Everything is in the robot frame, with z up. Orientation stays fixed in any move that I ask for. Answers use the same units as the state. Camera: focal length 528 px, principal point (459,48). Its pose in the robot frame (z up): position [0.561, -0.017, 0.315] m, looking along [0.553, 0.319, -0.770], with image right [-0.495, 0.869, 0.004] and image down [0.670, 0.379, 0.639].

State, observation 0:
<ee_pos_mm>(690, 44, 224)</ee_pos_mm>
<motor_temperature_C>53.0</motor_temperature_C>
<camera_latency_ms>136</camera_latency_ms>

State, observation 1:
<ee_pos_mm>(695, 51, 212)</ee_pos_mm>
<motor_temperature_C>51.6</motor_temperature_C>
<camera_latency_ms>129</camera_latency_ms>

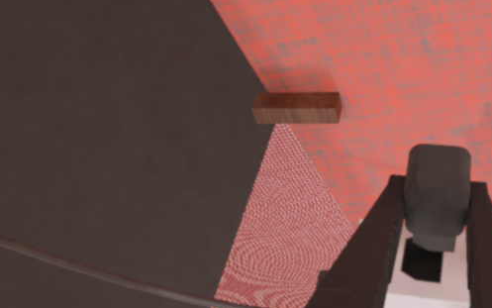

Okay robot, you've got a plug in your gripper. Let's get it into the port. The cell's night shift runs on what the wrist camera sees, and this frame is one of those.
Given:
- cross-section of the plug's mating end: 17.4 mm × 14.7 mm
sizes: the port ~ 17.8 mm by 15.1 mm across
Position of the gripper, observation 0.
(690, 44, 224)
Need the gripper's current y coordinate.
51 mm
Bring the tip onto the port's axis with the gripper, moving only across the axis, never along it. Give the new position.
(696, 48, 214)
